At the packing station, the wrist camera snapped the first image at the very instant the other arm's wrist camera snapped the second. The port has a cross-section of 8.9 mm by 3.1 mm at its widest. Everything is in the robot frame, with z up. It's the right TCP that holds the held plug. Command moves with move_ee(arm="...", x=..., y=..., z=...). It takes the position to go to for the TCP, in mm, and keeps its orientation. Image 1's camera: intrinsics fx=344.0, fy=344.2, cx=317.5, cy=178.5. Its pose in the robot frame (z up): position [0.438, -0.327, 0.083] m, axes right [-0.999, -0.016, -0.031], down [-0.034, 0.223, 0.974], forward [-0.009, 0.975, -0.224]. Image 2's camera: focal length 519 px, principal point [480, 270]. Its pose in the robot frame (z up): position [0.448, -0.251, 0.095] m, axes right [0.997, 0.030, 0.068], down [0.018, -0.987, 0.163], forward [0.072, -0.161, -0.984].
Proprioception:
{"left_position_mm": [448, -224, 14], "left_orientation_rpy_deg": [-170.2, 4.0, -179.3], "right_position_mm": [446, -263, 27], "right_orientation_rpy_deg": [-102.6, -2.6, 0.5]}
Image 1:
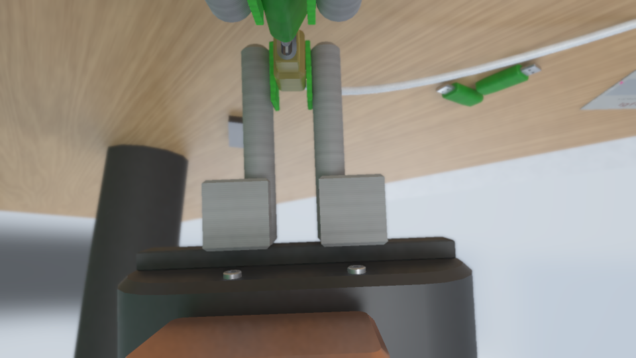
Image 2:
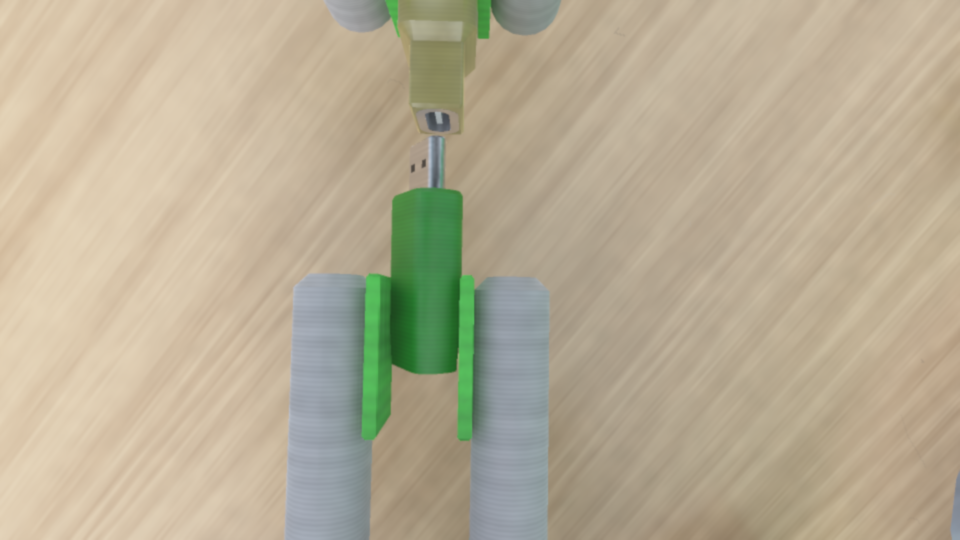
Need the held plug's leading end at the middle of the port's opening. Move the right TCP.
move_ee(arm="right", x=447, y=-260, z=27)
